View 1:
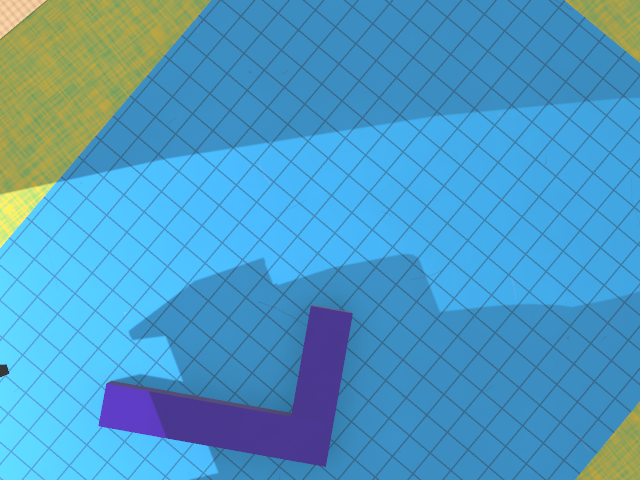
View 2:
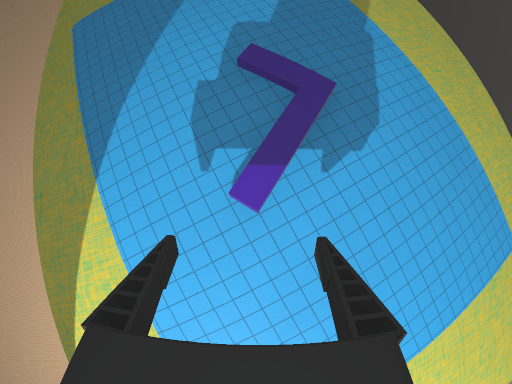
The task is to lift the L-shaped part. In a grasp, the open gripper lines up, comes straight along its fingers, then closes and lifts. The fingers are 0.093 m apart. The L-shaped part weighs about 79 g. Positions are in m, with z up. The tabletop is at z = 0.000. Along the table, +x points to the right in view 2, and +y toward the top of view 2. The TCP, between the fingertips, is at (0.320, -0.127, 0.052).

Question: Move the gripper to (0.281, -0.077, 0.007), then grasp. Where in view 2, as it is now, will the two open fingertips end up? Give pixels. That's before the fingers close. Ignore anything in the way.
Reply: (154, 190) and (256, 190)

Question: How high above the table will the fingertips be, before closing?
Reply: 0.007 m

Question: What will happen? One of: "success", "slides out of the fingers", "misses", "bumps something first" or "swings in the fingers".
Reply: bumps something first
